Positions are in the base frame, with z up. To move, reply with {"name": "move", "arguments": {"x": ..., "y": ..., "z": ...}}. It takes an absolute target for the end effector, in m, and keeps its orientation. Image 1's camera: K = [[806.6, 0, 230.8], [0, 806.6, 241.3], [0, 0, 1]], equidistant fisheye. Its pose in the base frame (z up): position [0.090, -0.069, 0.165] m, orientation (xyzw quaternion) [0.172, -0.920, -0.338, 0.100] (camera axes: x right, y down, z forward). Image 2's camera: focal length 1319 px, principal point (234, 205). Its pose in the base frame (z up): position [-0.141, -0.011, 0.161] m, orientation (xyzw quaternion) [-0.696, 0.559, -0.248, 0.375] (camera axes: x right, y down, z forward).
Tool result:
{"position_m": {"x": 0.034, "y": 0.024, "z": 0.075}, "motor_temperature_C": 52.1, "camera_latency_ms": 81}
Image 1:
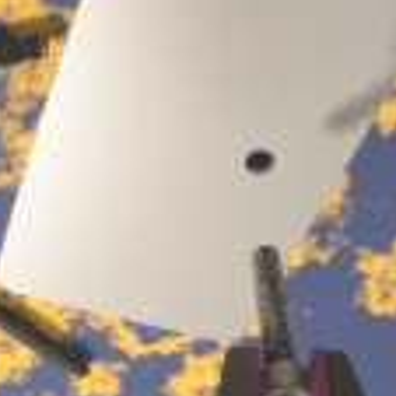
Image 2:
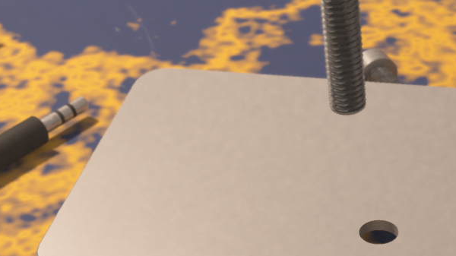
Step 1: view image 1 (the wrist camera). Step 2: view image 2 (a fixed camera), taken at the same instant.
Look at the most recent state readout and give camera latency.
81 ms
